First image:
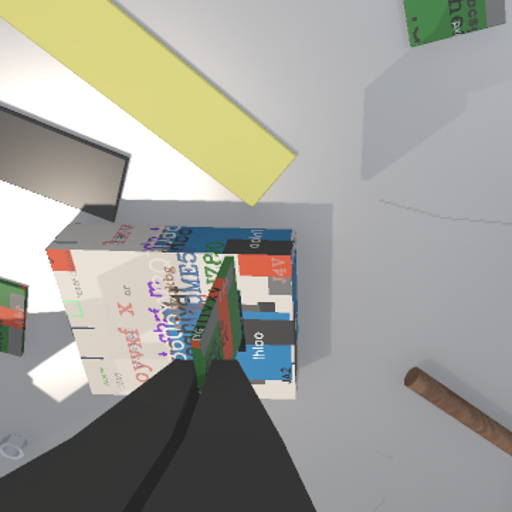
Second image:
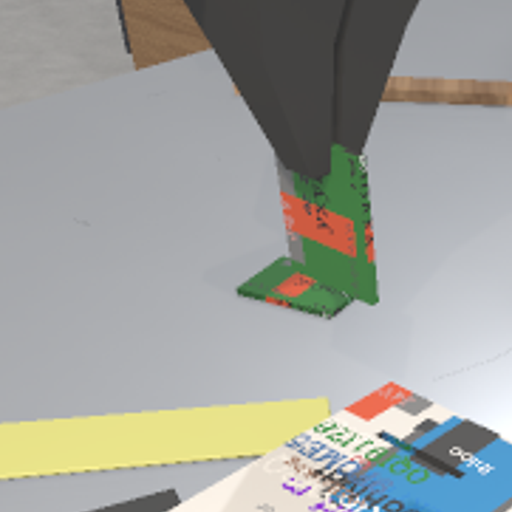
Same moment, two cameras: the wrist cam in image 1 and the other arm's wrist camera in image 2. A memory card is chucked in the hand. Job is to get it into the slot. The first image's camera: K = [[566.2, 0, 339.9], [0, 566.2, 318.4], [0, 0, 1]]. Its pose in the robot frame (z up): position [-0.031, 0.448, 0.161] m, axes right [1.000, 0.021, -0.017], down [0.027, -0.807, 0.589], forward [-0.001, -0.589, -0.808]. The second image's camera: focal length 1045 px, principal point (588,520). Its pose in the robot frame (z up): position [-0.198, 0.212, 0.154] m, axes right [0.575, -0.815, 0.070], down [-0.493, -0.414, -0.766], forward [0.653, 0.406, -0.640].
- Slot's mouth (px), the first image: (239,321)
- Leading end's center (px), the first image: (234,297)
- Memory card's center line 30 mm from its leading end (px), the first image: (205,379)
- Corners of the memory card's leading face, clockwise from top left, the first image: (225,255), (234,255), (242,336), (234,335)
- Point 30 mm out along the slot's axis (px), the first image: (221,386)
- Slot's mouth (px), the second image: (419,454)
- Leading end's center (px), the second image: (334,286)
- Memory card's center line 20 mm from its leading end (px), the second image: (324,197)
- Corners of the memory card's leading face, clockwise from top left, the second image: (291,270), (299,266), (379,302), (371,306)
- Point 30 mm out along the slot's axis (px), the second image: (414,333)
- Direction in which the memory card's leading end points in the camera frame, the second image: [-0.05, 0.75, 0.66]
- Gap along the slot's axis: 28.1 mm
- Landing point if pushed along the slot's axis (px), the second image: (344,396)
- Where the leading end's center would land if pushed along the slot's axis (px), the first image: (250,243)
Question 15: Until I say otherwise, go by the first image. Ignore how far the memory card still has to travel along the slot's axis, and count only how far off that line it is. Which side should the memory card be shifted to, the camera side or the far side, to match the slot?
The far side, 28.7 mm.
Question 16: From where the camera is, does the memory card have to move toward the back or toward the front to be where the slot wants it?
back
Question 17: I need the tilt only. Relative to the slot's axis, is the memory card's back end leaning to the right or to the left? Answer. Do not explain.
Left
